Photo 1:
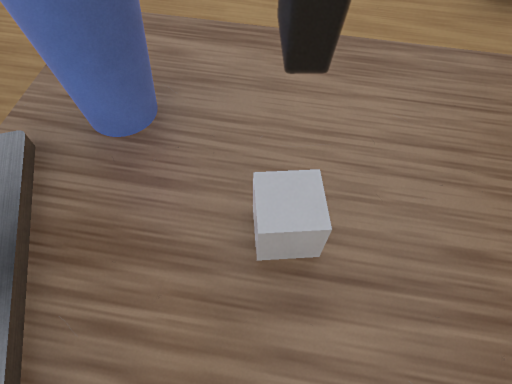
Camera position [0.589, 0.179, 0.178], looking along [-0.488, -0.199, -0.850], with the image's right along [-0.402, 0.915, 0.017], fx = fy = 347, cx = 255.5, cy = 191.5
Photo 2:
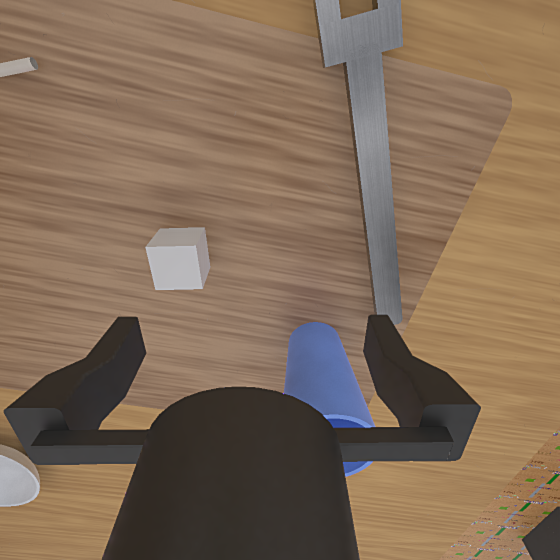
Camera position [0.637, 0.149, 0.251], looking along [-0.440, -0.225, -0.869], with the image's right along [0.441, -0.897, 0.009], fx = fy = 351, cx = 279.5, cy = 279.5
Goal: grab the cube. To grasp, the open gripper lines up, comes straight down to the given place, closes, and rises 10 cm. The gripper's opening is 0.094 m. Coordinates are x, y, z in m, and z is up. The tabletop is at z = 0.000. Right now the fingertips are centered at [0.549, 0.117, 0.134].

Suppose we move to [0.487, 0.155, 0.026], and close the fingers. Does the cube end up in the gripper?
Yes.

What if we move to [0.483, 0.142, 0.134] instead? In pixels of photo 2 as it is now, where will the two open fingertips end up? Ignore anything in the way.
[54, 414] and [248, 412]

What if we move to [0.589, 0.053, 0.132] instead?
[319, 316] and [544, 315]

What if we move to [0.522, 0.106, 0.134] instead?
[148, 385] and [351, 384]

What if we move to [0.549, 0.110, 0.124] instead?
[163, 327] and [372, 325]

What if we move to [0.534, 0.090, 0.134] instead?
[191, 379] and [397, 377]

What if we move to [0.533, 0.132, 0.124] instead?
[105, 336] and [312, 335]

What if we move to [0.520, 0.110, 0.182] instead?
[91, 491] and [366, 488]

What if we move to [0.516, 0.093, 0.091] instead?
[191, 345] and [352, 344]
